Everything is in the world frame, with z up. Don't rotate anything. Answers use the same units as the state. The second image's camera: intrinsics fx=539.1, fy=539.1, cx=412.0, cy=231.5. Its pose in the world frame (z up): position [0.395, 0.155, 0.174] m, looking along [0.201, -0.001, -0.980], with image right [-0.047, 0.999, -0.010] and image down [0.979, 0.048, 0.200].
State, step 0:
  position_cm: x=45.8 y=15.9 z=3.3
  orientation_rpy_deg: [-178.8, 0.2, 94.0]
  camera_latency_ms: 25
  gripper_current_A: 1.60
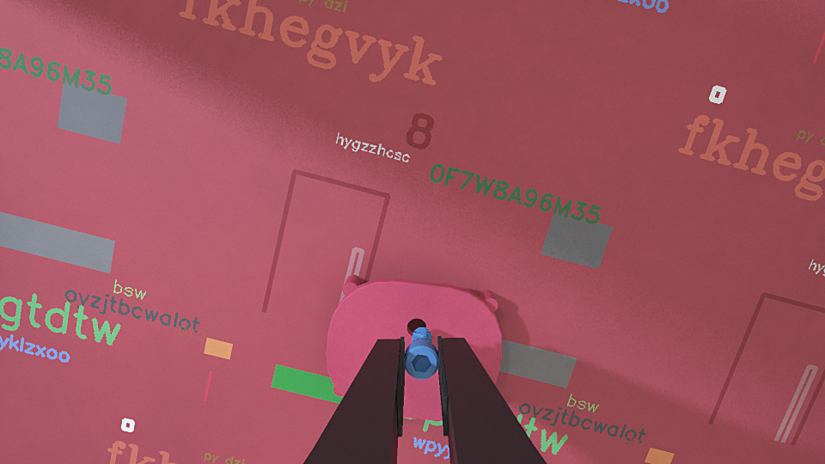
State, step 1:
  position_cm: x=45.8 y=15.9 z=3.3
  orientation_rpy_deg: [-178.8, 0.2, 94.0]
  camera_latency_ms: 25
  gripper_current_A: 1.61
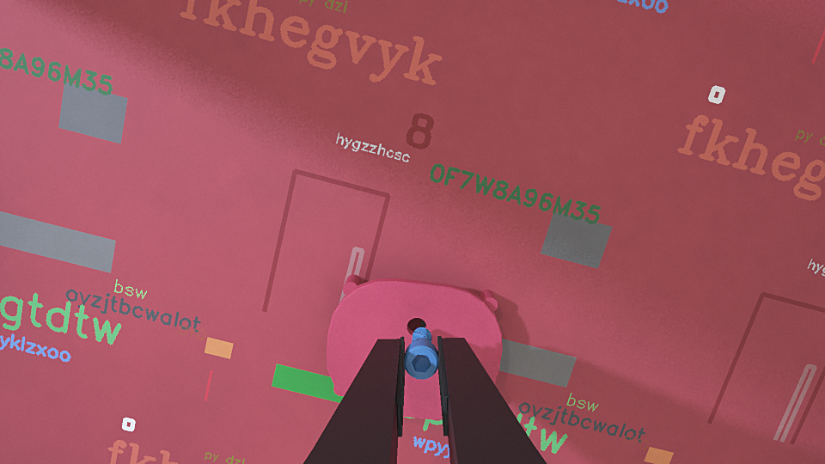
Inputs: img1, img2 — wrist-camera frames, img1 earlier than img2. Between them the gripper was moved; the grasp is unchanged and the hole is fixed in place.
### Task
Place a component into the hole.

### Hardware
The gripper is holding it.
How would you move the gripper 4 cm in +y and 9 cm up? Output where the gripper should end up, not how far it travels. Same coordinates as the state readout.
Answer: x=45.8 y=19.9 z=12.3
